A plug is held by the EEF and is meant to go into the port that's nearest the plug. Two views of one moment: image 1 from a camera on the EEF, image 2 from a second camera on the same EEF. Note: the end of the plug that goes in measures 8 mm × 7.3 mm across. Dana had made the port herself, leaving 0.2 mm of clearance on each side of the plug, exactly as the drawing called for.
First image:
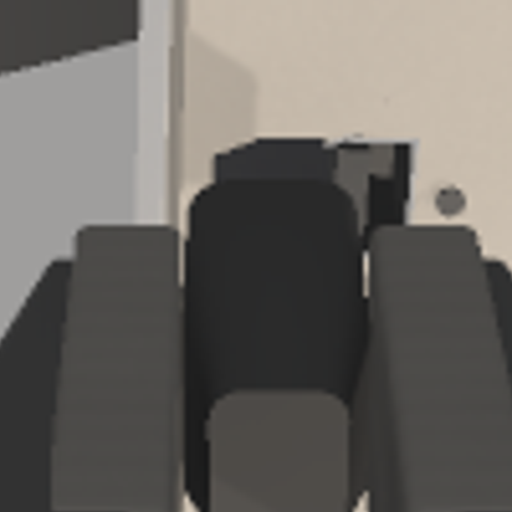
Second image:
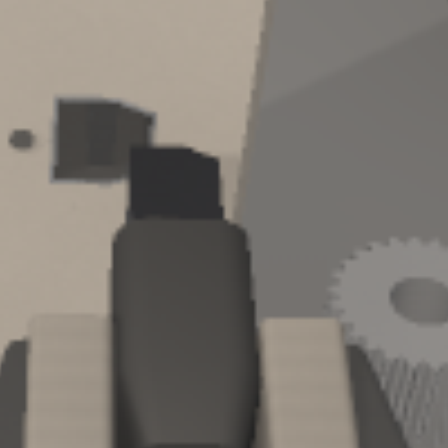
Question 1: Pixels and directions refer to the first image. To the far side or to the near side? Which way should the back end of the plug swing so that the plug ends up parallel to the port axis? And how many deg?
0.0°
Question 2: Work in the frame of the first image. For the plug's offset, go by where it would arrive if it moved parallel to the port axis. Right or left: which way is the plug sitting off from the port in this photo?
left
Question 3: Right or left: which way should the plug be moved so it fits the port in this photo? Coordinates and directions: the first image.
right
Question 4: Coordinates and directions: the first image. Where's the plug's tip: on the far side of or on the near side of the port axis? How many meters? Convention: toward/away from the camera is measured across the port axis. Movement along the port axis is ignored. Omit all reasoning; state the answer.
near side, 0.0024 m
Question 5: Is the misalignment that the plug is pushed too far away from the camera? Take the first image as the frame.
No
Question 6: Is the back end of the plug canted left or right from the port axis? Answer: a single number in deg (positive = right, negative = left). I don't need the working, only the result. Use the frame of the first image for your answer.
-0.2
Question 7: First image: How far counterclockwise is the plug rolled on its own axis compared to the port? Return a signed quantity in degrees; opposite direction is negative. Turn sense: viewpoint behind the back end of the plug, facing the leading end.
2.0
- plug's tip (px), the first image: [267, 192]
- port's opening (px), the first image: [351, 197]
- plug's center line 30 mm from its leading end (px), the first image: [276, 442]
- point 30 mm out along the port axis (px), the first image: [380, 442]
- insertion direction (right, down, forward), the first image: [0.02, -0.47, 0.88]
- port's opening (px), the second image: [102, 142]
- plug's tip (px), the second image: [172, 182]
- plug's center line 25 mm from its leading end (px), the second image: [182, 407]
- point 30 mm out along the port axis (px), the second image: [102, 411]
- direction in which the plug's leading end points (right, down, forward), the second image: [0.01, -0.74, 0.67]
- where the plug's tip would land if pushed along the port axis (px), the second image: [171, 160]
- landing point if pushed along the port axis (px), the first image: [267, 173]
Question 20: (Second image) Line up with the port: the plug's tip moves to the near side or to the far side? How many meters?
near side, 0.0021 m
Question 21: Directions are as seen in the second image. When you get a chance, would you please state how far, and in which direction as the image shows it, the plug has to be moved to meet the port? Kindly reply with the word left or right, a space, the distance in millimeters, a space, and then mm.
left 5.6 mm
